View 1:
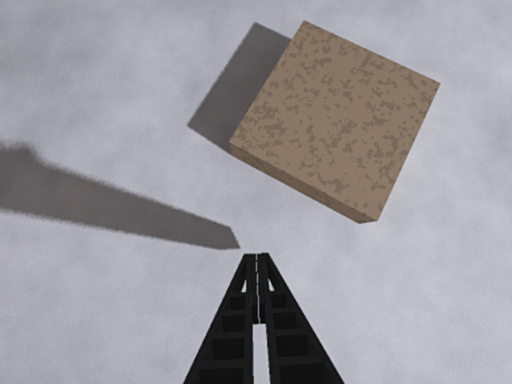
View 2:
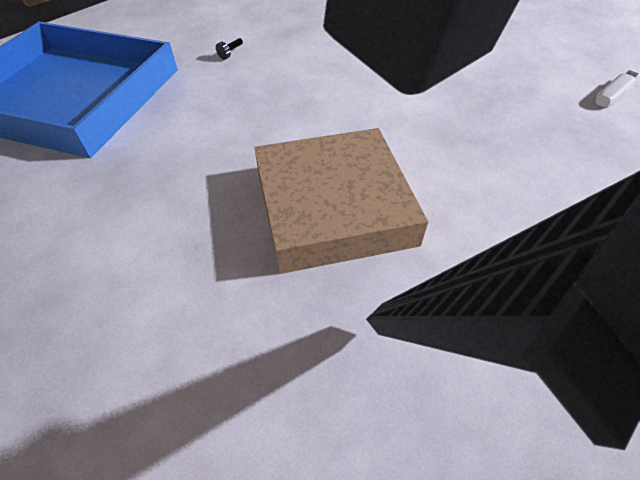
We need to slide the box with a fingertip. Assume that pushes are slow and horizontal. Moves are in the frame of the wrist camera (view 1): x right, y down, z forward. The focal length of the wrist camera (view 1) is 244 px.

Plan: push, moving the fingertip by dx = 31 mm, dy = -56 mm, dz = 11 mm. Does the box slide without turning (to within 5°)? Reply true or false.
true

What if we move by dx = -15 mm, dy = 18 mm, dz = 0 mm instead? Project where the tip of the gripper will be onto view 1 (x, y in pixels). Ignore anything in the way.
(226, 298)

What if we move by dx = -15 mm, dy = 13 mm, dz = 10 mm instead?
(228, 279)
